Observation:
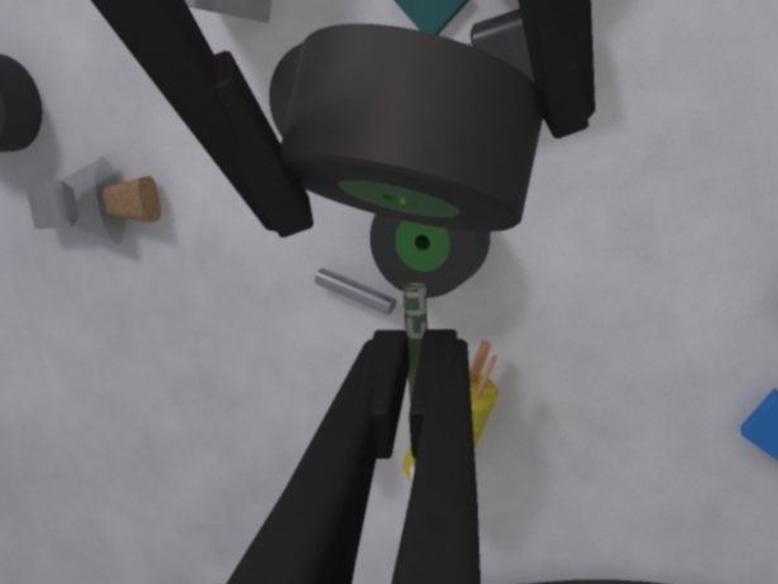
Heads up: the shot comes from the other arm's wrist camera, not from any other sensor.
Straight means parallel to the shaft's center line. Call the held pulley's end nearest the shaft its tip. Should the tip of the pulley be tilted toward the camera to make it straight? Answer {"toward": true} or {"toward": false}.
{"toward": false}

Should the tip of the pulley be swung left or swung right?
It should be swung right.

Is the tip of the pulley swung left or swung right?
It's swung left.

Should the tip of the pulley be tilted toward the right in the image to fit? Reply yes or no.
yes

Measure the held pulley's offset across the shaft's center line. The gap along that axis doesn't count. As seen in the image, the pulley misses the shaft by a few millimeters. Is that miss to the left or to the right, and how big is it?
To the left, 2 mm
